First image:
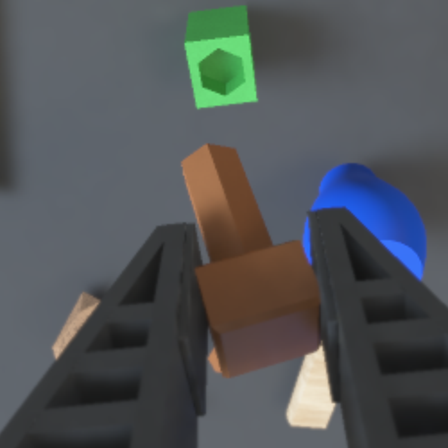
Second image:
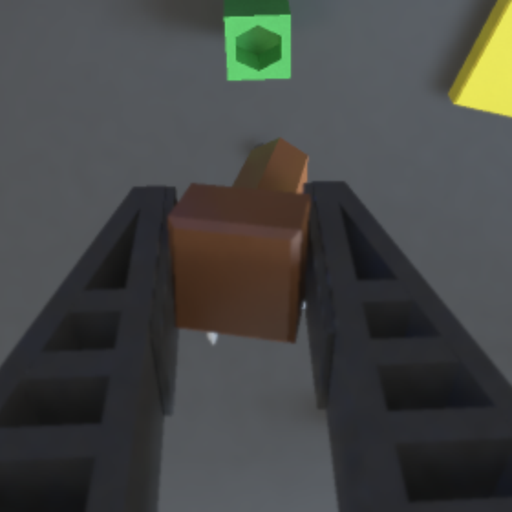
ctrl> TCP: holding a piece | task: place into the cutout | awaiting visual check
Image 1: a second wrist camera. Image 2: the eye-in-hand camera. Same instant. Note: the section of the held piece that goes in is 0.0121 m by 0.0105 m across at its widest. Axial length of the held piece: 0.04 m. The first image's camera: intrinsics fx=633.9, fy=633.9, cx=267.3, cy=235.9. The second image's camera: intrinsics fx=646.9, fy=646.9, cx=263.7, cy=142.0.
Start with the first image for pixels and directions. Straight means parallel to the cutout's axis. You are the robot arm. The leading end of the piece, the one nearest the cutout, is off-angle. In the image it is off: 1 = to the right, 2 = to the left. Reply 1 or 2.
2

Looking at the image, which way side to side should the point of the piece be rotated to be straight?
Right

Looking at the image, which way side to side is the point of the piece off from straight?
Left

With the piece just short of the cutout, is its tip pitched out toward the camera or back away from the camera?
Out toward the camera

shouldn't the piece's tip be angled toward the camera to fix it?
no

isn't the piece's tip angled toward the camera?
yes

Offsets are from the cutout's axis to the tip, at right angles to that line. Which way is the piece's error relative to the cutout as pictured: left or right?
Left
